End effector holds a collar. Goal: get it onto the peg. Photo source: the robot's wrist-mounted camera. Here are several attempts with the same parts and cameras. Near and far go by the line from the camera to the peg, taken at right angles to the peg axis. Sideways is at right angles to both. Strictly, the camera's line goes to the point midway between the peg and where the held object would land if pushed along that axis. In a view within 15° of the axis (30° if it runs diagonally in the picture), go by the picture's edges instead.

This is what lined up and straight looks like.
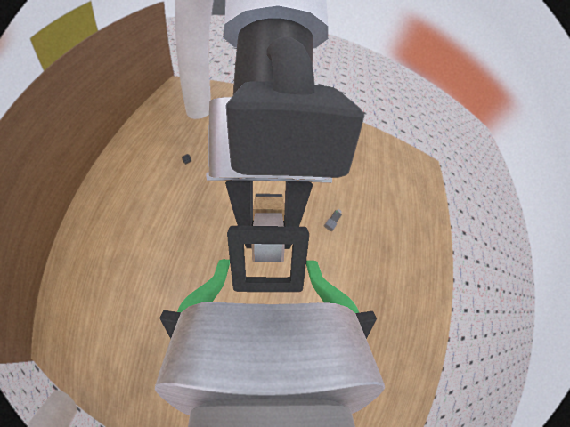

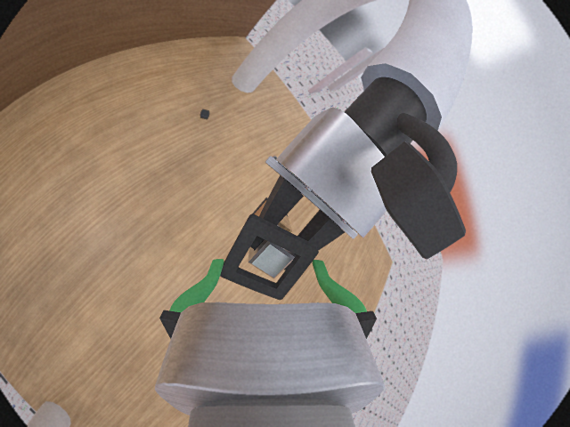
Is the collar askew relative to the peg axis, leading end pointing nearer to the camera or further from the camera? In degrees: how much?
Nearer, 2°
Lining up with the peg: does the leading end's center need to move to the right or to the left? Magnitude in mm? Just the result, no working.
Right, 3 mm
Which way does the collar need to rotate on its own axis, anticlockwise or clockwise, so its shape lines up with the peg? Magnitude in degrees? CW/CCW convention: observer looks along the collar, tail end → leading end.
Clockwise, 11°
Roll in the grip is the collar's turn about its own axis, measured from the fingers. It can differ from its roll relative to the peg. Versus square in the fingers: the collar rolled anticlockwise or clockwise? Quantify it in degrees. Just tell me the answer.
Clockwise, 28°
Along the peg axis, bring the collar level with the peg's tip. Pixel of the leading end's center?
(267, 257)
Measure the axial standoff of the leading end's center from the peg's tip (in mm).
2 mm

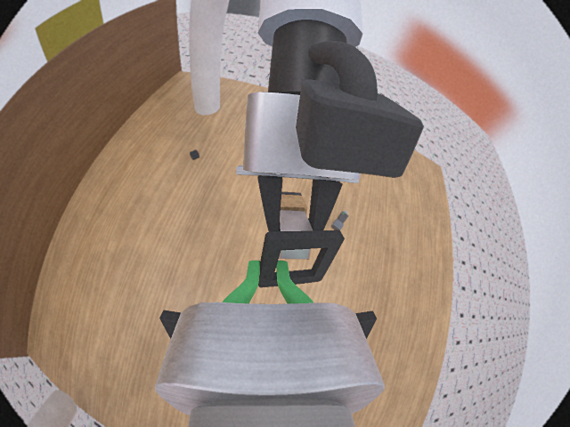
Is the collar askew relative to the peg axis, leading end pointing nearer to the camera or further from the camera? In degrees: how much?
Nearer, 19°
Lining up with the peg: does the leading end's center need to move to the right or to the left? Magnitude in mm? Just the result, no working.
Right, 1 mm
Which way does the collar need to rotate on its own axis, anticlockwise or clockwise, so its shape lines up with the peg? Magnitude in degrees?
Anticlockwise, 4°
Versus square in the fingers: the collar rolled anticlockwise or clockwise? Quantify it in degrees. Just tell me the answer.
Clockwise, 8°
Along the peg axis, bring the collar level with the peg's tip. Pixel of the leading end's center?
(294, 248)
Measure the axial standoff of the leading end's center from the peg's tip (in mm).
12 mm

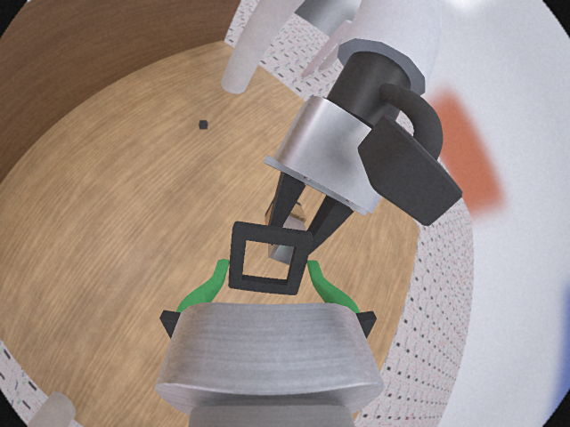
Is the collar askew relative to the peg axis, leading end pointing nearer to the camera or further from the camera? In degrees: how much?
Further, 1°
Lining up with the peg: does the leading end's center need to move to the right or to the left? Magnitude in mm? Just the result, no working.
Right, 16 mm
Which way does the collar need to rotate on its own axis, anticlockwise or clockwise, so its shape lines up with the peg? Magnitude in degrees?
Clockwise, 17°
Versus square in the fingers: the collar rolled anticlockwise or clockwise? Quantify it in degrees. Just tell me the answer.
Clockwise, 8°
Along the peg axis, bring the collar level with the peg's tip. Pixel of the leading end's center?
(267, 250)
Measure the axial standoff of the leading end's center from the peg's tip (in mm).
11 mm

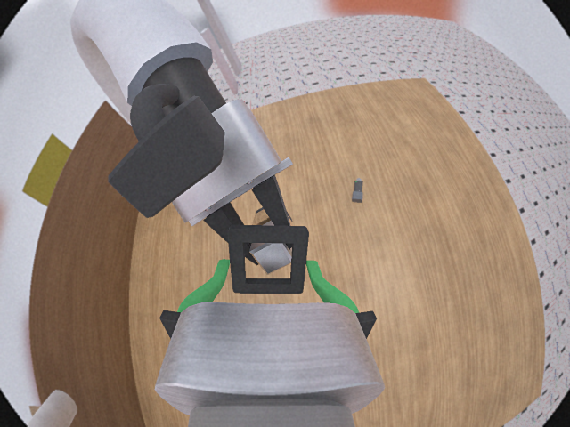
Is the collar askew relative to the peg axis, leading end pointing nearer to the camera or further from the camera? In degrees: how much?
Further, 1°
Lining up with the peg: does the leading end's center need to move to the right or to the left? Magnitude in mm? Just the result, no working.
Right, 3 mm
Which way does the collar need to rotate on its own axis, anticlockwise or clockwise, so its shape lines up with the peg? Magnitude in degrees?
Anticlockwise, 32°
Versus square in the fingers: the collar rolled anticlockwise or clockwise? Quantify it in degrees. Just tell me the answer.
0°
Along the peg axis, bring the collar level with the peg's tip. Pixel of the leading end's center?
(268, 254)
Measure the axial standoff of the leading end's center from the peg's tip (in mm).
7 mm

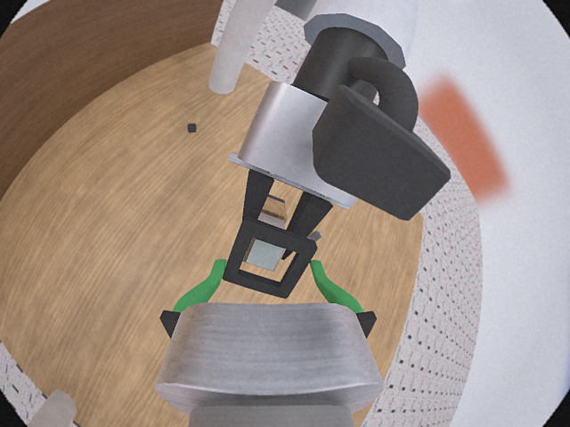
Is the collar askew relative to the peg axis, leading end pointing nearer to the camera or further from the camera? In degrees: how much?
0°
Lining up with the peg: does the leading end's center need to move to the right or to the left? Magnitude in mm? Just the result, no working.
Left, 2 mm
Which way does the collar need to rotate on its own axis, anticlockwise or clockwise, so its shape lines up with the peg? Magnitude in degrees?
0°
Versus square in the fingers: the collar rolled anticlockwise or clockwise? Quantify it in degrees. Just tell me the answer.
Clockwise, 21°
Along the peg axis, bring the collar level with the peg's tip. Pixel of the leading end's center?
(267, 258)
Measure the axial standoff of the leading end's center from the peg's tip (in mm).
0 mm

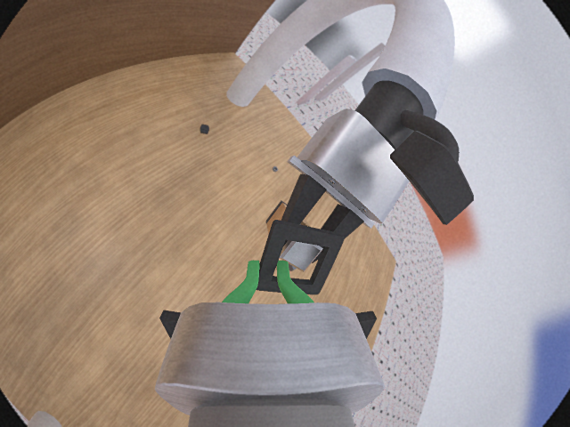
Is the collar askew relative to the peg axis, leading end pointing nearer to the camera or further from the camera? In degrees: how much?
Nearer, 6°
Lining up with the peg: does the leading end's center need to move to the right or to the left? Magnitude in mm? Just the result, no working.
Right, 4 mm
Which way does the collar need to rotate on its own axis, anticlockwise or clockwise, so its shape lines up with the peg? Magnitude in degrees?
Clockwise, 20°
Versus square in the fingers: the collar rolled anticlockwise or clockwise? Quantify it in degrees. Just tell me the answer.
Clockwise, 16°
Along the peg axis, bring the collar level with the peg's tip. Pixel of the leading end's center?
(295, 254)
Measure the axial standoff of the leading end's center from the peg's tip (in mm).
8 mm

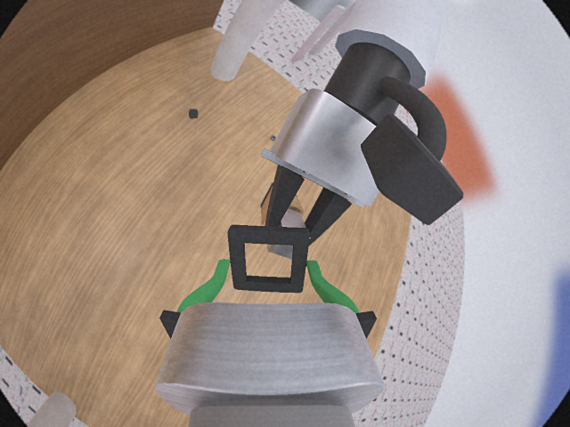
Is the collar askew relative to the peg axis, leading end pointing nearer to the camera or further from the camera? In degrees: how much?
Further, 4°
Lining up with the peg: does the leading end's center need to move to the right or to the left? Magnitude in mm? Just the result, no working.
Right, 16 mm
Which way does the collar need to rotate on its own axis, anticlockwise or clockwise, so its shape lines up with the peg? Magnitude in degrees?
Clockwise, 25°
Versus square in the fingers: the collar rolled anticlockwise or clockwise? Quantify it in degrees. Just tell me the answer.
0°
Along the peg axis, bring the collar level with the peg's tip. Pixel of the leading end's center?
(267, 247)
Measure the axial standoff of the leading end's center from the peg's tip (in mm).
13 mm
